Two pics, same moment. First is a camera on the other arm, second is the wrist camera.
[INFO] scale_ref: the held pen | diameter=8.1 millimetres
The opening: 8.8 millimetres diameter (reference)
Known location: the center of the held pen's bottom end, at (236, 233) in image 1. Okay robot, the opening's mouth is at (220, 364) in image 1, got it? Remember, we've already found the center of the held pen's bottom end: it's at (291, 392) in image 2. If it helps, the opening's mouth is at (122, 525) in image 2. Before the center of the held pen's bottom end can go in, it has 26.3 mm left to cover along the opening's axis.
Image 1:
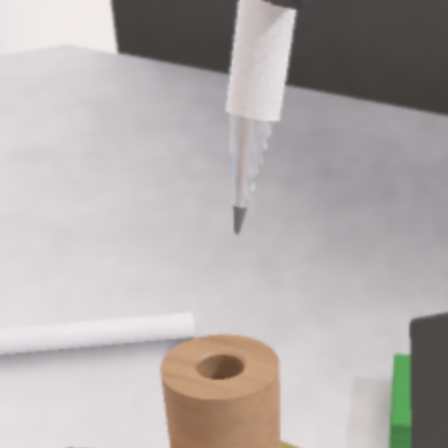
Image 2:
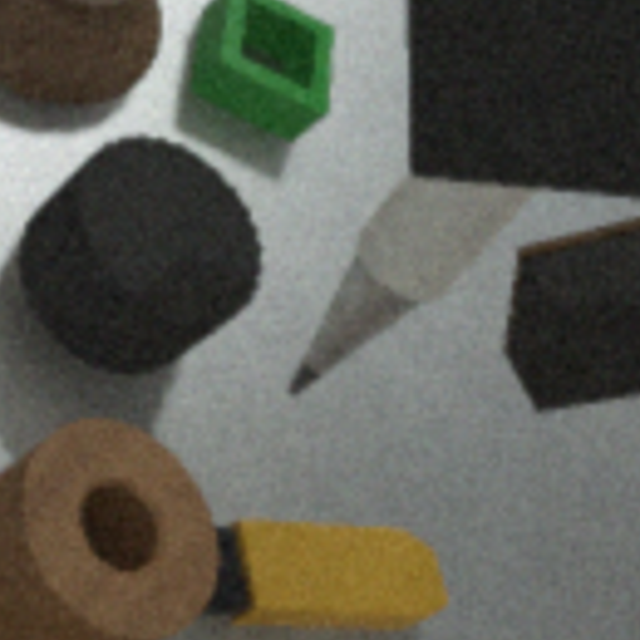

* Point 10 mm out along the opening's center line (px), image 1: (217, 317)
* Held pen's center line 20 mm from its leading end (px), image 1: (254, 105)
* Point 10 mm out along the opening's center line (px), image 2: (176, 491)
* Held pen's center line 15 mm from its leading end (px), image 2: (379, 288)
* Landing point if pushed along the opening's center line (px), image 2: (137, 491)
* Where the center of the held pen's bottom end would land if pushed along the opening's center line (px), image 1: (243, 367)

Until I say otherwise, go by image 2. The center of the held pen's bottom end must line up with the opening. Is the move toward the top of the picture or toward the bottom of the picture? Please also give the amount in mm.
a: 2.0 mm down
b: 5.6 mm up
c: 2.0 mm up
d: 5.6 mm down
a

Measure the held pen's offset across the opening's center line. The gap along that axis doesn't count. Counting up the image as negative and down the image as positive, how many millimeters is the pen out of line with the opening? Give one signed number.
-2.0 mm

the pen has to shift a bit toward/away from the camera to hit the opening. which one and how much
toward, 3.9 mm

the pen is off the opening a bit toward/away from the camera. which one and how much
away, 3.9 mm

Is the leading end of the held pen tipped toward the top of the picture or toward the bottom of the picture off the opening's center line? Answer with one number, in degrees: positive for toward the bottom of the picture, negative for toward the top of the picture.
+12

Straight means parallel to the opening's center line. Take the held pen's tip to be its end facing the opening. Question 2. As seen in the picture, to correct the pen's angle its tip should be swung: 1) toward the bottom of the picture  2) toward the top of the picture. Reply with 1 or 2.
2
